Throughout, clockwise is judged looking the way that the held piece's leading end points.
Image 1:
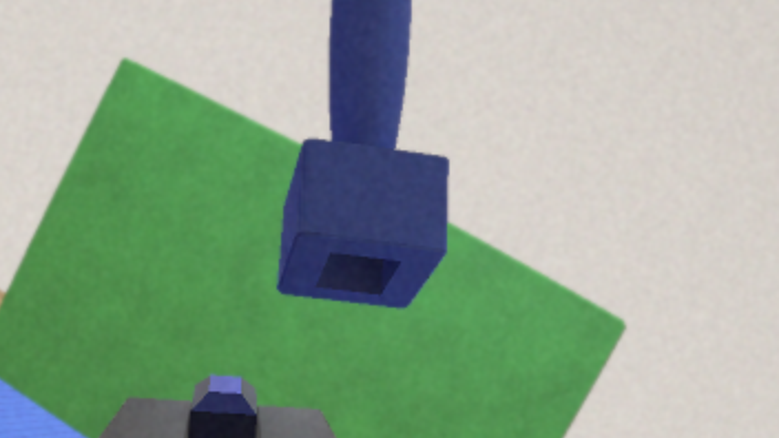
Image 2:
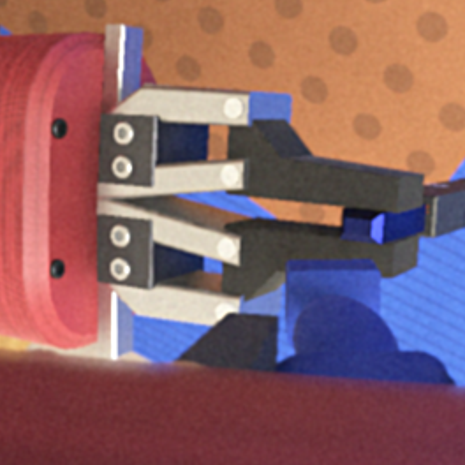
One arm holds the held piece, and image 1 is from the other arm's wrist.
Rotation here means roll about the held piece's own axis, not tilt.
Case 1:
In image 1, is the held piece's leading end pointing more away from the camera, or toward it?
Toward
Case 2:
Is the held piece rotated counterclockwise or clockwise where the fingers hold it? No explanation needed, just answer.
Counterclockwise
